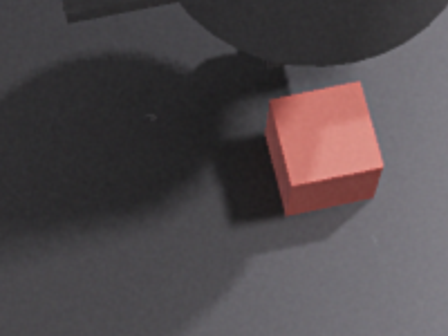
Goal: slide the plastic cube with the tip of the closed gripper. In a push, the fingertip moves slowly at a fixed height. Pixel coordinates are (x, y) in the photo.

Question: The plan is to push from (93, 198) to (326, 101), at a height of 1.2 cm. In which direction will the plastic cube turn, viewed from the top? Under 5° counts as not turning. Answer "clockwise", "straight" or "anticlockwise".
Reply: clockwise
